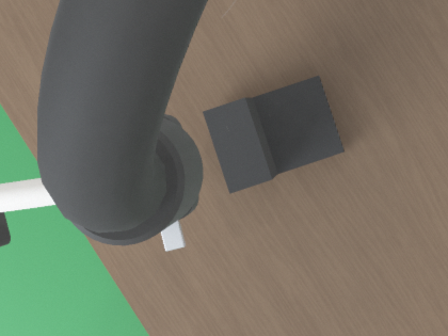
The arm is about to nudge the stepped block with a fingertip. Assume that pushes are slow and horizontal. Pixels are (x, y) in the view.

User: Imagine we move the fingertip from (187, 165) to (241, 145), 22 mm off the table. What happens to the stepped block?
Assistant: It slides along with almost no turn.
